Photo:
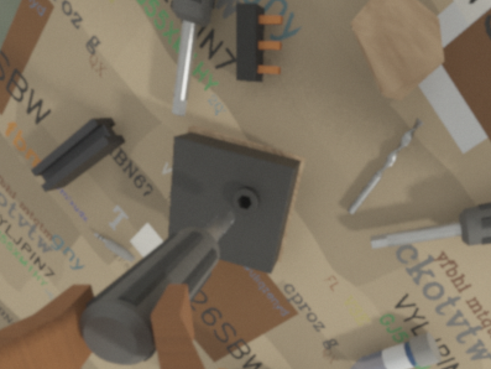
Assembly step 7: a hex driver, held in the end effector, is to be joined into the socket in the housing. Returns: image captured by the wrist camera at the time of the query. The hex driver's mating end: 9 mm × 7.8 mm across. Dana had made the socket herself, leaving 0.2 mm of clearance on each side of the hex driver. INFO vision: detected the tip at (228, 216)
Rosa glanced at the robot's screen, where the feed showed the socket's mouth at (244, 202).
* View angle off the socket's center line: 23°
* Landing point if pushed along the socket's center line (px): (235, 209)
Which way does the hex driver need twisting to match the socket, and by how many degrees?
Clockwise, 13°
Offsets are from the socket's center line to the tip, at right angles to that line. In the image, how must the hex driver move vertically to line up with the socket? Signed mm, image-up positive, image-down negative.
+4.9 mm
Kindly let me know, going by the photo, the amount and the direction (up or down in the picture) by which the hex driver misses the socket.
Down, 4.9 mm
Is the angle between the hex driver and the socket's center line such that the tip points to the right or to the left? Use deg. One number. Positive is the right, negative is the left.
-3
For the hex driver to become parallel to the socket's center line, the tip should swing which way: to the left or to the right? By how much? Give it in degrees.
3° right
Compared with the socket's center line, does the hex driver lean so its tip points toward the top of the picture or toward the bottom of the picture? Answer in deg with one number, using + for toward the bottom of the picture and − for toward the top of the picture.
+2
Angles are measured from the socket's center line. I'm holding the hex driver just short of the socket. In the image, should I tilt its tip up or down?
Up
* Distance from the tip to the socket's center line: 7.9 mm
